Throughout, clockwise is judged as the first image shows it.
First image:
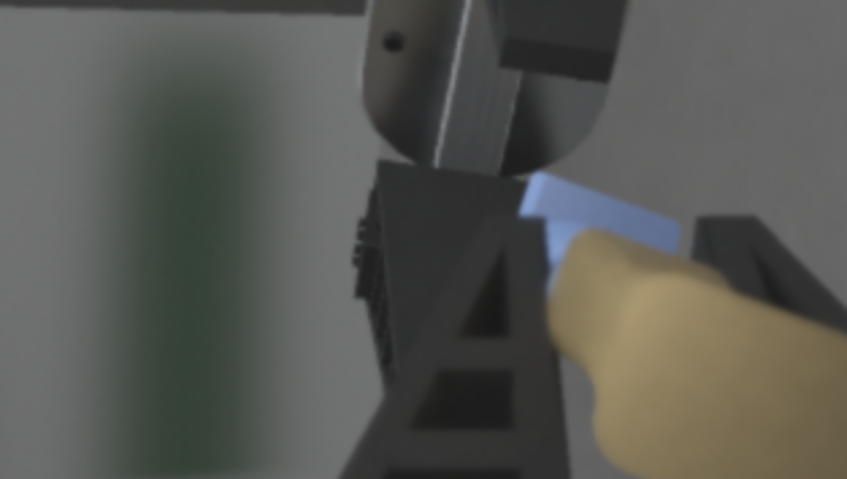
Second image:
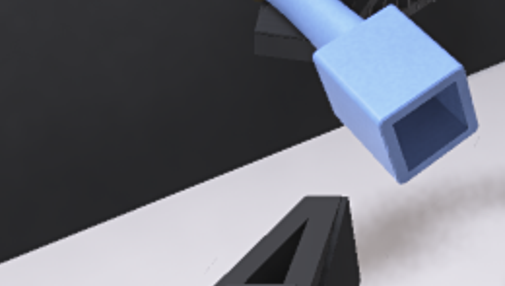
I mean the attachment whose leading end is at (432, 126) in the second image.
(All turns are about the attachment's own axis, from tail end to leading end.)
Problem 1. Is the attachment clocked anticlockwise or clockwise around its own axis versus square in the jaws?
clockwise
